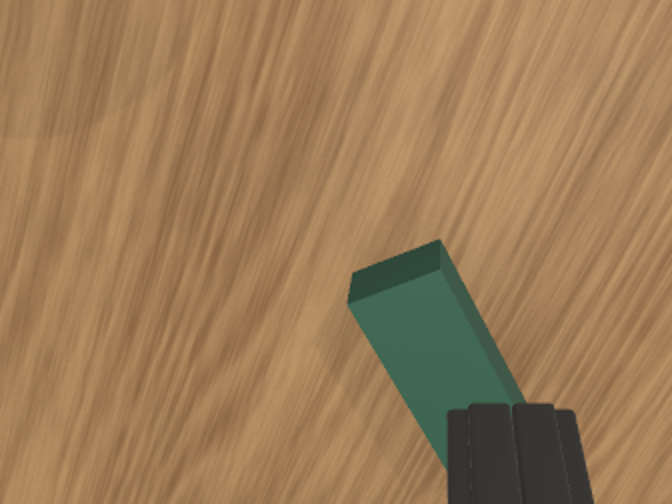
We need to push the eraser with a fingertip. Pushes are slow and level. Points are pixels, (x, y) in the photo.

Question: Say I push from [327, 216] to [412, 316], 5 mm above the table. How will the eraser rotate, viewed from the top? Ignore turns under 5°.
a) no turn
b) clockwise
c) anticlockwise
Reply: a
